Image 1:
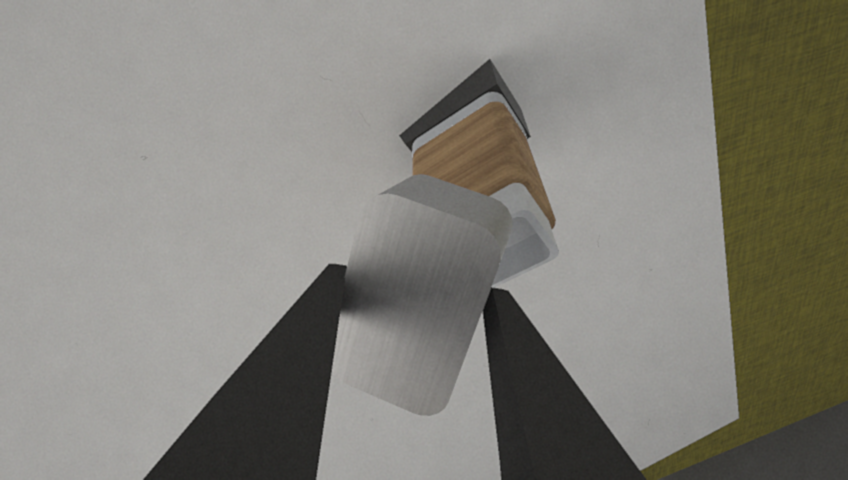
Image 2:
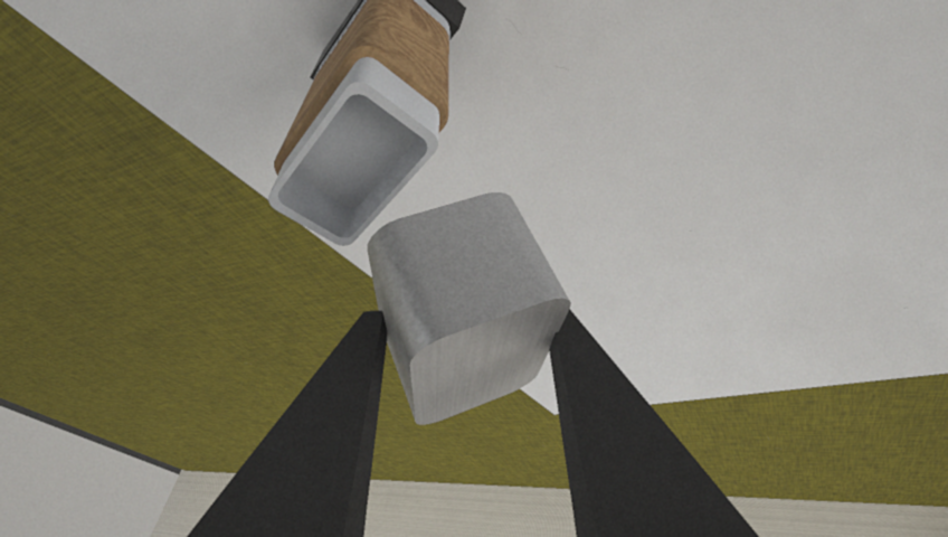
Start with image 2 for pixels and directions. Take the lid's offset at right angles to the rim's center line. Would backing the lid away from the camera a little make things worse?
Yes
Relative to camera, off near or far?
Far
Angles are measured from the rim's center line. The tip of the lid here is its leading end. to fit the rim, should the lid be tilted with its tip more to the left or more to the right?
right
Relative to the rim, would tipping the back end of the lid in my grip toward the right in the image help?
No
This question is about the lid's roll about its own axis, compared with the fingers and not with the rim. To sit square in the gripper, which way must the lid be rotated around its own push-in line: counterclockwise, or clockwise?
It must be rotated counterclockwise, by 4 degrees.
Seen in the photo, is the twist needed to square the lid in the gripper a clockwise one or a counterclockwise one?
It's a counterclockwise twist.
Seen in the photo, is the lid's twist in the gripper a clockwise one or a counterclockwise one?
It's a clockwise twist.
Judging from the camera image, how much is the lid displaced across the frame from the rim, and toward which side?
20.9 mm toward the right
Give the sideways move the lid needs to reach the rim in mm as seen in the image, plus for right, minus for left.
-20.9 mm
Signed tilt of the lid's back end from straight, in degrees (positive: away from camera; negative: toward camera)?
+14°
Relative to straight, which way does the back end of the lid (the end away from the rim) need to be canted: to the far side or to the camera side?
Camera side
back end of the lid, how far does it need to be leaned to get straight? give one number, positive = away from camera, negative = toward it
-14°
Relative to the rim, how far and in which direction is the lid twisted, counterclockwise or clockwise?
It's twisted 41° counterclockwise.
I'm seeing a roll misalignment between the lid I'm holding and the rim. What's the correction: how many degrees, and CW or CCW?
41° CW
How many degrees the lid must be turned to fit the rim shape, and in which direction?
41° clockwise
